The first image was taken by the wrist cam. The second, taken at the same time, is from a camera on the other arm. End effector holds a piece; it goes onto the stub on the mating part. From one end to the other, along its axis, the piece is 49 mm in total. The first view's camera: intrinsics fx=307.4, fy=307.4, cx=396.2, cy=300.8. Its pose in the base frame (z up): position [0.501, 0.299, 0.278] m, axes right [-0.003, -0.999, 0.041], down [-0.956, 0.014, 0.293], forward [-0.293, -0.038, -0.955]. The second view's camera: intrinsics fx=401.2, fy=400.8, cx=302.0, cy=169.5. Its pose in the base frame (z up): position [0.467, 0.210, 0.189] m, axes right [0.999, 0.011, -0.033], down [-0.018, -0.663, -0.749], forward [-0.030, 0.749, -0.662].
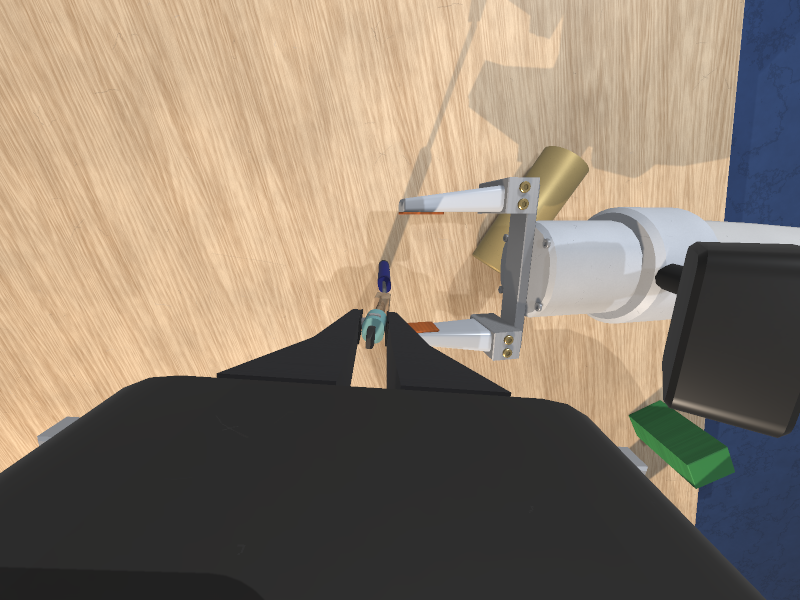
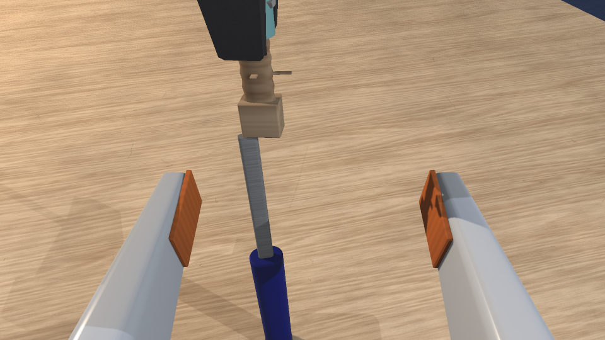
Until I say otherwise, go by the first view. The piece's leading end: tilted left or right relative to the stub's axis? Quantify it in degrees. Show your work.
Leading end at [383, 302]
30 mm back along its center line: [375, 324]
If it were straight, that would be at [383, 322]
The difference has a component of 8.0 px left
At about 2.32 px/mm, that's 8.0 / 2.32 = 3.4 mm
Its back end leans asin(3.4 / 30) = 7° that way, so its leading end points right
Final answer: Right, 7 deg
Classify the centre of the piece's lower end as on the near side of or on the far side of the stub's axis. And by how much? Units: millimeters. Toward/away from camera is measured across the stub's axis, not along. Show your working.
The first view: leading end at [383, 302], stub at [384, 309]
The second view: leading end at [264, 131], stub at [247, 135]
Let g be the gap along the axis, d the offset away from the first view's camera, and s the offset to the right in the first view
s ≈ -0.7 mm
In the first view it looks -4.1 mm out along the axis: 0.32 g + 0.95 d + 0.01 s = -4.1
In the second view it looks 0.4 mm out along the axis: 0.81 g + 0.12 d - 0.57 s = 0.4
Solving: g = 0.7 mm, d = -4.5 mm
Final answer: Near side, 4.5 mm
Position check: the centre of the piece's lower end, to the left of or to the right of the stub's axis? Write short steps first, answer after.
Leading end at [383, 302], stub at [384, 309]
Gap along the axis ≈ 0.7 mm
Pushed straight on, it lands at [383, 301]
Its miss has a component of 1.4 px left
Scale that way ≈ 1.9 px/mm
Offset = 1.4 / 1.9 = 0.7 mm
Final answer: Left
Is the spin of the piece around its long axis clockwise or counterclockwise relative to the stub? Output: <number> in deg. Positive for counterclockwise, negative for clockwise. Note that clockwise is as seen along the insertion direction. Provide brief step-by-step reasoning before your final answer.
Across its leading end, its midline runs from [376, 301] to [390, 302]
Matched to the stub, that would run from [376, 303] to [390, 301]
So it's rolled about 15° clockwise
Final answer: -15
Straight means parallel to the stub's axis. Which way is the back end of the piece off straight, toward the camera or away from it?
Away from the camera, by 2°.
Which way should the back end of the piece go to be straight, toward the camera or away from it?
Toward the camera, by 2°.
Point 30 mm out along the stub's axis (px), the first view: [384, 331]
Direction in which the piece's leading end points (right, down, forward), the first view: [0.07, -0.32, 0.95]
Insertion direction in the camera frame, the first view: [-0.04, -0.29, 0.96]
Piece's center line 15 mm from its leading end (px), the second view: [257, 80]
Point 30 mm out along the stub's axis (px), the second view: [231, 29]
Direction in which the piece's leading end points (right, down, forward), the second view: [0.06, 0.82, 0.57]
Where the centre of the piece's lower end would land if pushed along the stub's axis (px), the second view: [264, 133]
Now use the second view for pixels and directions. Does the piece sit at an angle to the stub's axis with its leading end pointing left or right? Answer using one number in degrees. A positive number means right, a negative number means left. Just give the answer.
0
